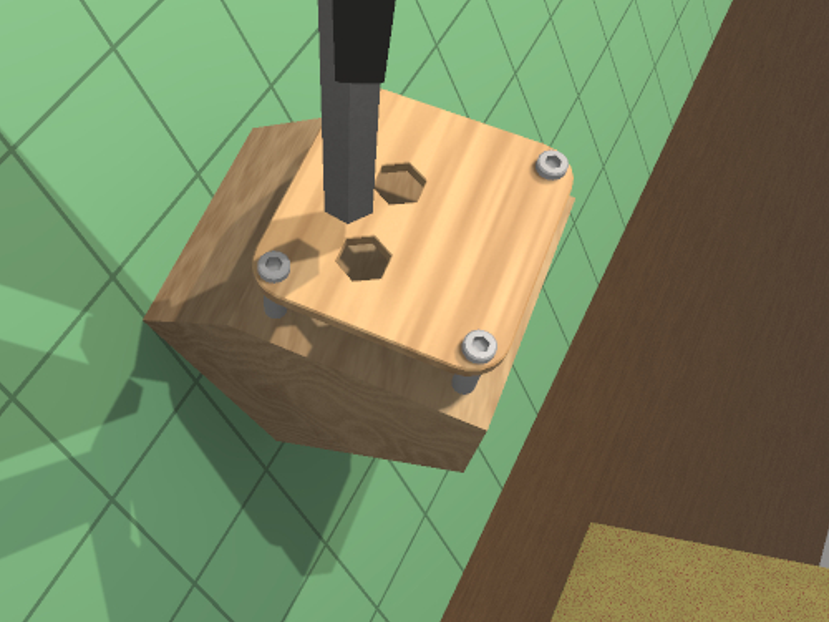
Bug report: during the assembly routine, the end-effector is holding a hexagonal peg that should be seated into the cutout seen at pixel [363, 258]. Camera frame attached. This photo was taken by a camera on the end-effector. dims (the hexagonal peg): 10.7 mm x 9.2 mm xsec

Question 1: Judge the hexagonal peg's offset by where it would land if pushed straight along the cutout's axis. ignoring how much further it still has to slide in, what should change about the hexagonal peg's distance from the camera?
make it closer
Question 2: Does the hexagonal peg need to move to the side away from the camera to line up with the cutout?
No
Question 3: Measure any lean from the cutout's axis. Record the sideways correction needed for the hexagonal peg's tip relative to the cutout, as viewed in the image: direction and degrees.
Left, 2°
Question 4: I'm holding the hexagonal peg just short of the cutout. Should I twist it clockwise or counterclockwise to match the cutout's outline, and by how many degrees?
Clockwise, 20 degrees.
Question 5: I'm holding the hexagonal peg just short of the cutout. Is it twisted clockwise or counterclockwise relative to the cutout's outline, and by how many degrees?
Counterclockwise, 20 degrees.
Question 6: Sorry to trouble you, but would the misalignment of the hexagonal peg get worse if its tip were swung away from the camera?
Yes
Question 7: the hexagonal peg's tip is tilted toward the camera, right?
no
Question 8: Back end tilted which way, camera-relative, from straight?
Toward the camera.
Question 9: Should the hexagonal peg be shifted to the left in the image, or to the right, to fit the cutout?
It should be shifted to the right.
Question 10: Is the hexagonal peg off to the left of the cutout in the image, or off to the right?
It's off to the left.
